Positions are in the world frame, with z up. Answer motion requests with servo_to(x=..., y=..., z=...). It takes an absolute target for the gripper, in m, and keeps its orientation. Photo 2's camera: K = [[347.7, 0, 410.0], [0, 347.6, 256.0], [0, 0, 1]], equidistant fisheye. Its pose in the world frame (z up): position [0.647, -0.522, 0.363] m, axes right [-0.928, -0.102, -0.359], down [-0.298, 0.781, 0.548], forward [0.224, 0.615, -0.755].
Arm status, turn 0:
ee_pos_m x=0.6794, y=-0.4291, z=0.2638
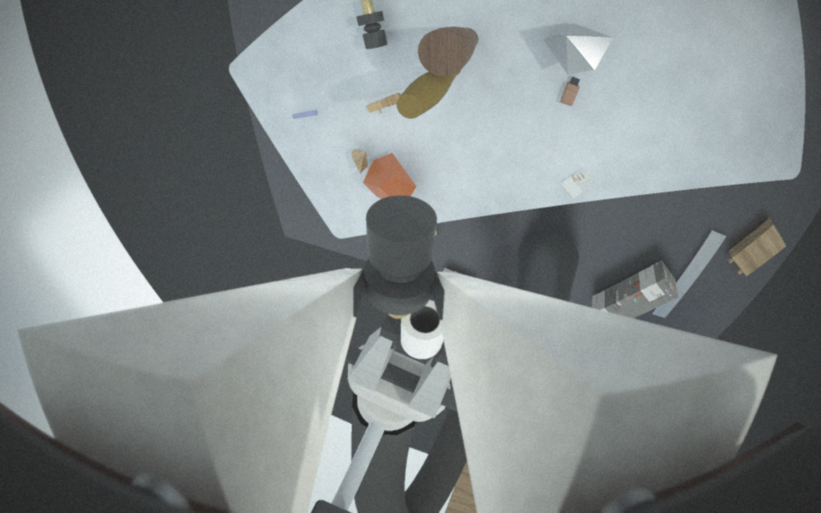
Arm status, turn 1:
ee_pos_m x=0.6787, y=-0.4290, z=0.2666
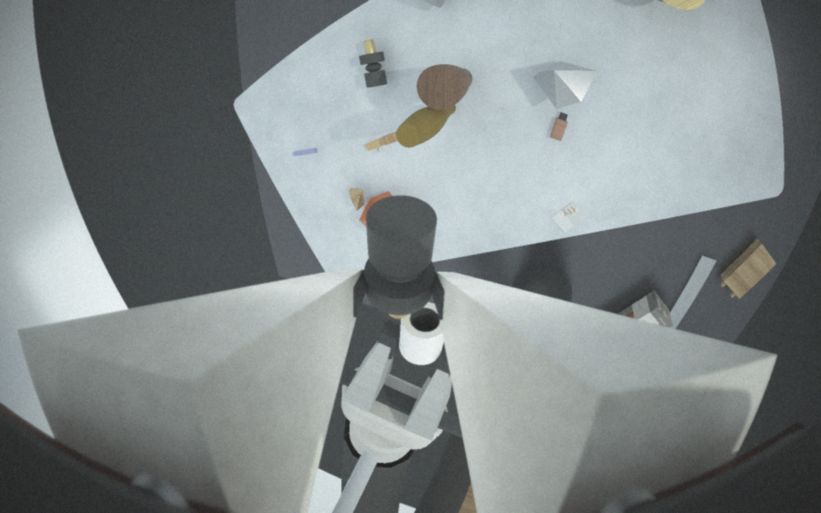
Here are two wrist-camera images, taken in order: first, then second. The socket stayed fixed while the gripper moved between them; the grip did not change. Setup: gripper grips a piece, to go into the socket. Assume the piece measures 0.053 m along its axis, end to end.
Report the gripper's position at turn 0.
x=0.6794, y=-0.4291, z=0.2638
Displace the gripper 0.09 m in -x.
servo_to(x=0.5887, y=-0.4290, z=0.2666)
